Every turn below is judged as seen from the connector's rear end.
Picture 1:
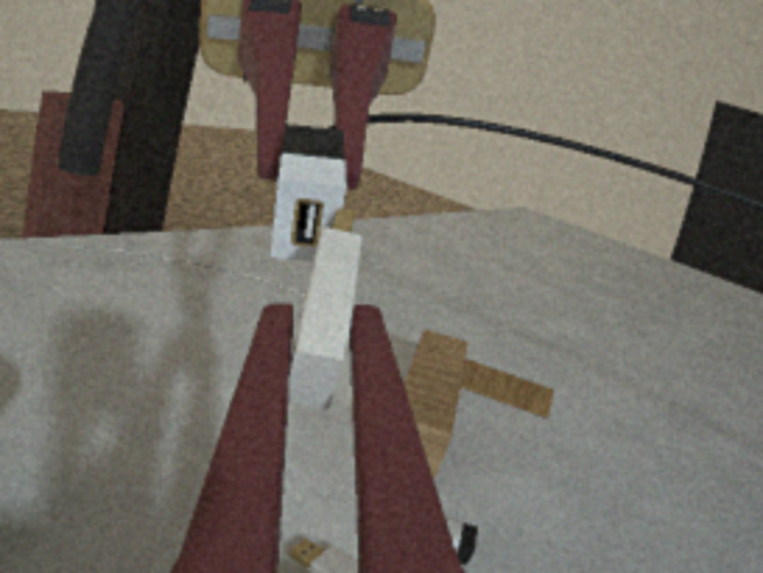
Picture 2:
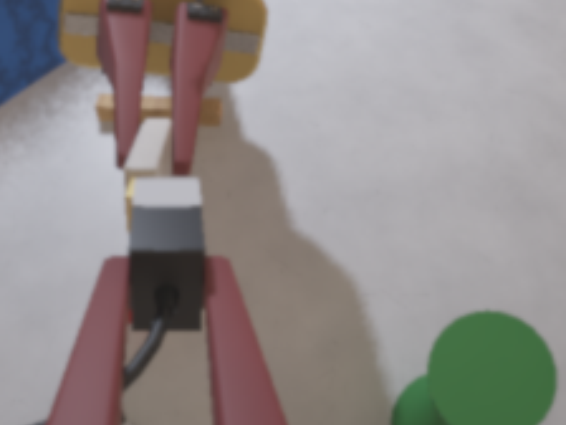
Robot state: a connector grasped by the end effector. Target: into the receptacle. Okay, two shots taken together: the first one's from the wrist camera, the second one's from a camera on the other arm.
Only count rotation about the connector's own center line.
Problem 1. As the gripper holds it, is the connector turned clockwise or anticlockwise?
Clockwise
